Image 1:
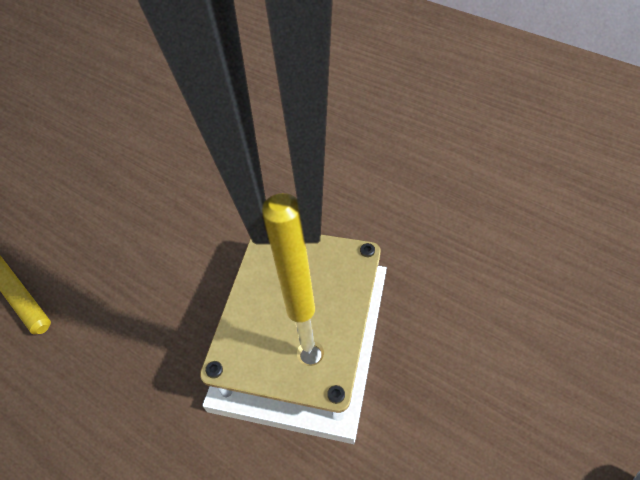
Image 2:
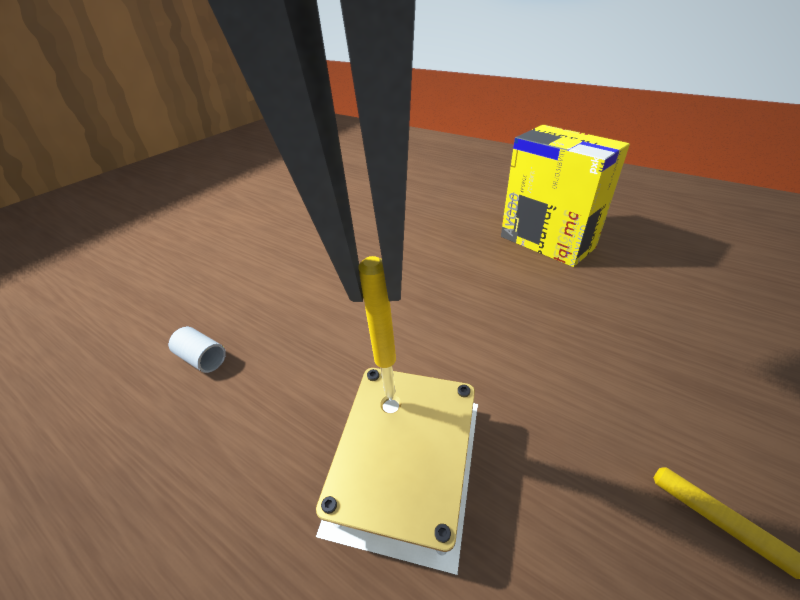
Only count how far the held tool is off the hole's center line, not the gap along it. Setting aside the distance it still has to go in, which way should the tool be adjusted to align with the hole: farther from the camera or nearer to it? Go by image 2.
Nearer
